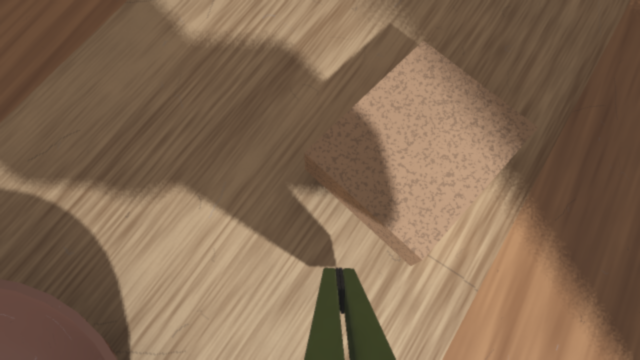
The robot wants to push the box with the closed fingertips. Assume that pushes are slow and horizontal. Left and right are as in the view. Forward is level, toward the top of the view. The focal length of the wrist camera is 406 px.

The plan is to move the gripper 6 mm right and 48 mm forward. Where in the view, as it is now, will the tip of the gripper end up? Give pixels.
(349, 173)

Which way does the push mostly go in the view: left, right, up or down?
up

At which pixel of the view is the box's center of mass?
(417, 149)

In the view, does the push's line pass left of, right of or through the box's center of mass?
Left of it

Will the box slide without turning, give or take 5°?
No

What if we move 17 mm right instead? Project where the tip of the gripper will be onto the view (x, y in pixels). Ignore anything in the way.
(377, 278)

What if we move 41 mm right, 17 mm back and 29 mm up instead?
(461, 319)

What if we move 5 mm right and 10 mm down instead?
(349, 280)
